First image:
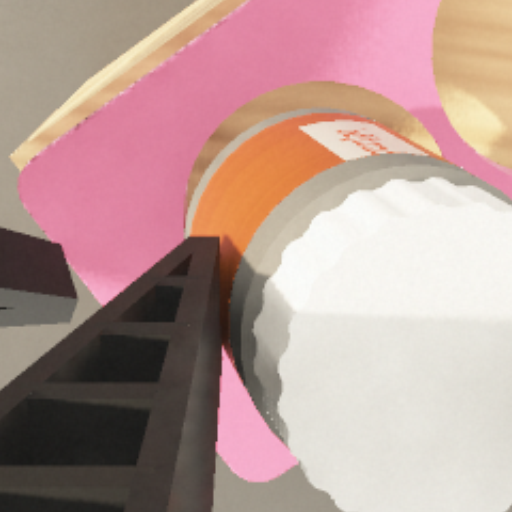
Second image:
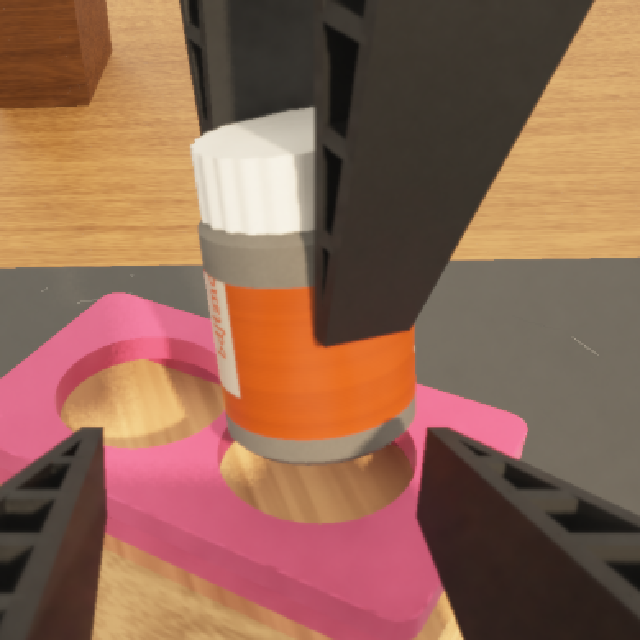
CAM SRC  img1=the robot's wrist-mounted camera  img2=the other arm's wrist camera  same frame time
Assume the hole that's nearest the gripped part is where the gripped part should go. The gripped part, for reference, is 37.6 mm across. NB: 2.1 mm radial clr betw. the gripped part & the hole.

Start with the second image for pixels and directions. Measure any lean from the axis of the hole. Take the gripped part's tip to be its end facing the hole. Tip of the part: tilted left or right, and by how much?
Right by 6.4°
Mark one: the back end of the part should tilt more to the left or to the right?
right
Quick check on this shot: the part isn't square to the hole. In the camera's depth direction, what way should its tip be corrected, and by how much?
Away from the camera, 11.1°
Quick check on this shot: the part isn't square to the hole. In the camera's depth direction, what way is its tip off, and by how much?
Toward the camera, 11.1°
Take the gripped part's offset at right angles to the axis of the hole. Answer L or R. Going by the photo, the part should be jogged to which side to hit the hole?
L
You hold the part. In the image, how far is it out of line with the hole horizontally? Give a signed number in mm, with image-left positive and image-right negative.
-1 mm
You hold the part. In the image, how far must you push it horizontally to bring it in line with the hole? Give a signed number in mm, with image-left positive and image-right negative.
+1 mm
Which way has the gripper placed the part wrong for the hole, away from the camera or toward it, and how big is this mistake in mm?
Toward the camera, 1 mm.
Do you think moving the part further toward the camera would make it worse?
Yes
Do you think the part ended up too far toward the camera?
Yes
